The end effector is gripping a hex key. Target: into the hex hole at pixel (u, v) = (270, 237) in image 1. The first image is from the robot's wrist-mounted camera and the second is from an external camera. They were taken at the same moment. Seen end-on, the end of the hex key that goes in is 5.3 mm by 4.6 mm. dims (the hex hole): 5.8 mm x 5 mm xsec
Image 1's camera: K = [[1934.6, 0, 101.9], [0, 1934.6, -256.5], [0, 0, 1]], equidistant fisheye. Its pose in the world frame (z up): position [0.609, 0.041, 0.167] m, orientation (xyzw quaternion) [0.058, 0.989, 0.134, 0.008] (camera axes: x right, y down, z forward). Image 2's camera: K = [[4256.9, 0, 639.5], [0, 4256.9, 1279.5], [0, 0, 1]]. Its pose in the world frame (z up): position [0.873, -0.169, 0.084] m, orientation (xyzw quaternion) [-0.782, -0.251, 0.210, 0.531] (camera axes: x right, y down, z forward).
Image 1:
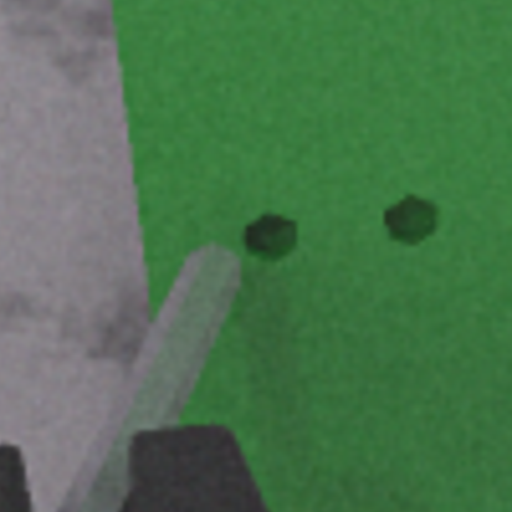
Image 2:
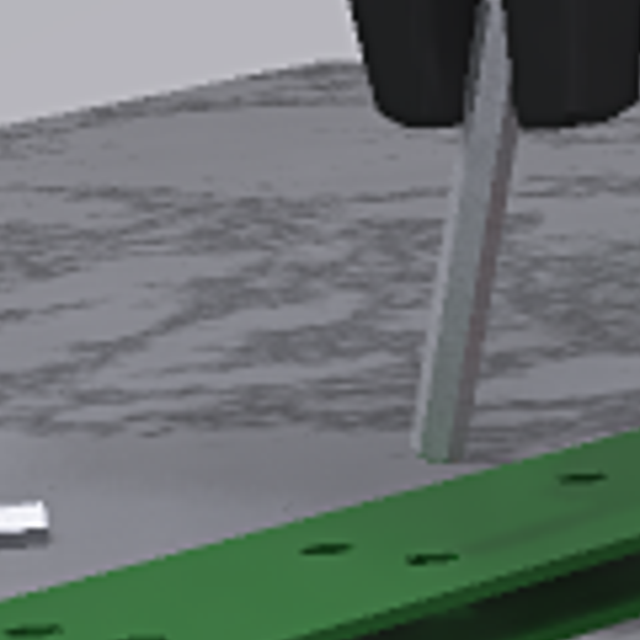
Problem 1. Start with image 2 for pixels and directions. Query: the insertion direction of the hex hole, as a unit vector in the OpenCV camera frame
[0.06, 0.94, 0.35]

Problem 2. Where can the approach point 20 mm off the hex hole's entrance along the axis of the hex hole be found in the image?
(414, 346)

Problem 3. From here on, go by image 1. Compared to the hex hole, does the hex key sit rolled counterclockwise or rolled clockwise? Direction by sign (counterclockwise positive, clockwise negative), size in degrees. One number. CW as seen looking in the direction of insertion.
1

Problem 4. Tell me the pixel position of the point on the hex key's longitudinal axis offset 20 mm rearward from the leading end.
(154, 394)

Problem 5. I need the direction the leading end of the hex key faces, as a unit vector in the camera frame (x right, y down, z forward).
[0.30, -0.29, 0.91]

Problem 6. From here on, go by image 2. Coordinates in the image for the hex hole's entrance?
(431, 558)

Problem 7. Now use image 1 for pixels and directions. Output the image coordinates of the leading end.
(216, 265)

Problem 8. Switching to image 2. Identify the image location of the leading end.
(436, 454)

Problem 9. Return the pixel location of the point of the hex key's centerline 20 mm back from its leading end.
(470, 246)

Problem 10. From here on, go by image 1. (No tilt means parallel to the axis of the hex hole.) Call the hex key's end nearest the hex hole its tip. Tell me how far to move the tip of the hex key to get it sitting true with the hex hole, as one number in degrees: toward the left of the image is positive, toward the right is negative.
17°

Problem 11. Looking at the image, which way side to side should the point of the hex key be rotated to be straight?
Left

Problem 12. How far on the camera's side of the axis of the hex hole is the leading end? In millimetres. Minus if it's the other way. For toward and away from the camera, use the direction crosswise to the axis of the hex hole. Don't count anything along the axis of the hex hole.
4.3

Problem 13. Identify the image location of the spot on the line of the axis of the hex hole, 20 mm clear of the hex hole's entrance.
(288, 353)

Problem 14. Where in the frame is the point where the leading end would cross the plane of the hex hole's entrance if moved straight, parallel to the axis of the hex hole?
(209, 206)

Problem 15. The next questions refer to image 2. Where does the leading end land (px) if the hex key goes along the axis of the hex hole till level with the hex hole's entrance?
(446, 571)

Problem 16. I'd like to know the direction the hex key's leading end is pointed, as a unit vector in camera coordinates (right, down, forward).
[-0.18, 0.84, 0.51]
